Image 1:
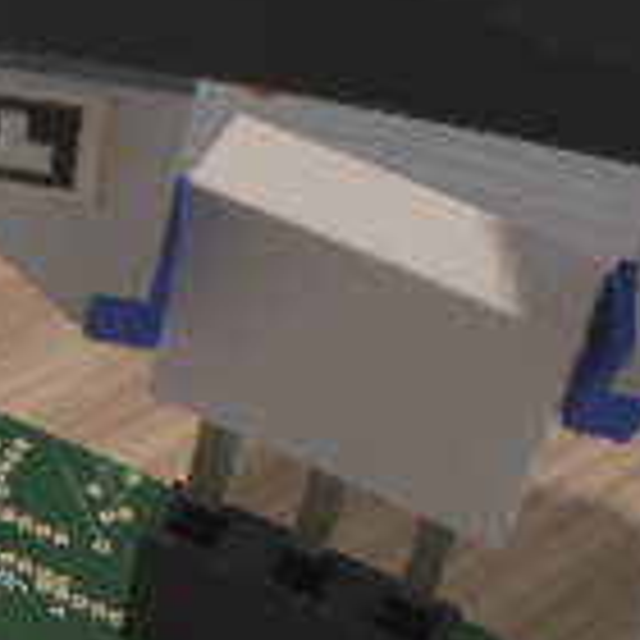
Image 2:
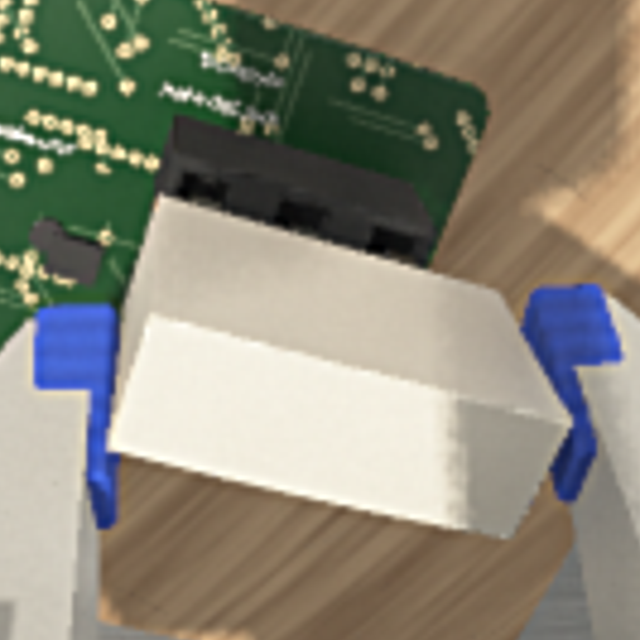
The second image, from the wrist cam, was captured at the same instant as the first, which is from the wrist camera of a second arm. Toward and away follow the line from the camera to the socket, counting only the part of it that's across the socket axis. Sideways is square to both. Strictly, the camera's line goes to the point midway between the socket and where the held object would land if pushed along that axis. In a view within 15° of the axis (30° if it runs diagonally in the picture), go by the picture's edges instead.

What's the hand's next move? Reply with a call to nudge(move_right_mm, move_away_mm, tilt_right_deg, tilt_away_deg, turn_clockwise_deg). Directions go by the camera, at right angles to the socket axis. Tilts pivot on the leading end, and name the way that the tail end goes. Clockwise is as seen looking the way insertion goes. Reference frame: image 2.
nudge(0.0, 0.0, 0, 0, 0)
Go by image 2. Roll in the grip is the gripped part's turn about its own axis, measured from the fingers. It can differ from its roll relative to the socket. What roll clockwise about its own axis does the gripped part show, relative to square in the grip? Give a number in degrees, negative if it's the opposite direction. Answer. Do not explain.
19
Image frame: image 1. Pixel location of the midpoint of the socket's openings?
x=303, y=567
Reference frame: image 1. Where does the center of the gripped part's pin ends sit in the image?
x=311, y=542
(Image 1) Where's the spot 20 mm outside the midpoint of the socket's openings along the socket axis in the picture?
x=344, y=429
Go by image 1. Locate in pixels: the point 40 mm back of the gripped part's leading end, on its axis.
x=398, y=238
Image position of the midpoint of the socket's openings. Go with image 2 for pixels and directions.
x=296, y=228
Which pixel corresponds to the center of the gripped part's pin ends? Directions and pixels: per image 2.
x=299, y=241
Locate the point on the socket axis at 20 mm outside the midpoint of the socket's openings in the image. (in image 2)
x=314, y=302
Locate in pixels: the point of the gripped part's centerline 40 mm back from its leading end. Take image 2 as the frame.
x=343, y=426
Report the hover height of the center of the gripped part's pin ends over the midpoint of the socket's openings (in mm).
3.9 mm
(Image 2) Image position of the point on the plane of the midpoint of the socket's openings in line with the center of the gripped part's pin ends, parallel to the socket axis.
x=296, y=228
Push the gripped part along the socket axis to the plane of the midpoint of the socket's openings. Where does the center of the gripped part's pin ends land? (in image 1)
x=303, y=567
